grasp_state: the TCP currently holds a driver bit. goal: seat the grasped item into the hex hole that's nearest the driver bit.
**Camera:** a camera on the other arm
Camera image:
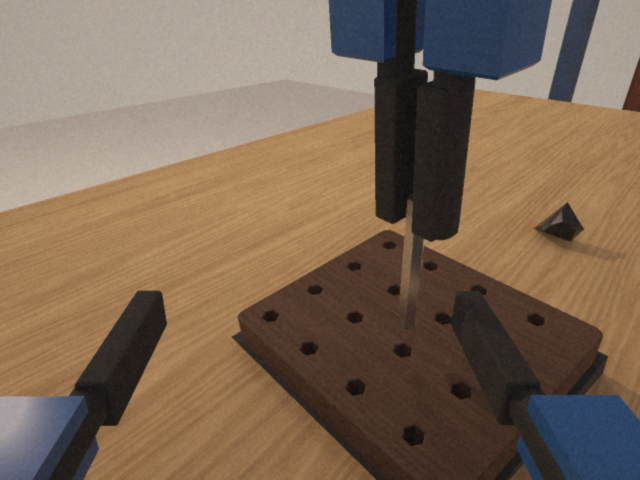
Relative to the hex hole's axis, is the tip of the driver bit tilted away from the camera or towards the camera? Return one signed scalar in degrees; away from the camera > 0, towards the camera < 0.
-4
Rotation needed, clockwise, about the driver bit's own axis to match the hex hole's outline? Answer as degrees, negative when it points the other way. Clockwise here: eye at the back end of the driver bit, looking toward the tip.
0
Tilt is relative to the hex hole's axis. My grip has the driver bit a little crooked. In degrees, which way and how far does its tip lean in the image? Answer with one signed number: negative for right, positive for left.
2°
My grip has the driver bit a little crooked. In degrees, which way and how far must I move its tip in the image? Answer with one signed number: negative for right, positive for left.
-2°
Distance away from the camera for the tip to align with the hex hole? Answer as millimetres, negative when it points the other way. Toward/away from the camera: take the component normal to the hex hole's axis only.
-0.6
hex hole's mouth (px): [402, 350]
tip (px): [406, 325]
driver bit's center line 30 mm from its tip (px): [413, 245]
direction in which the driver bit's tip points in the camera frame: [0.03, 0.86, 0.51]
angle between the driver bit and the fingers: 5°
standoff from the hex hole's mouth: 10.9 mm
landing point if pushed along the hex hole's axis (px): [405, 348]
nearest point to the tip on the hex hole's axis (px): [403, 326]
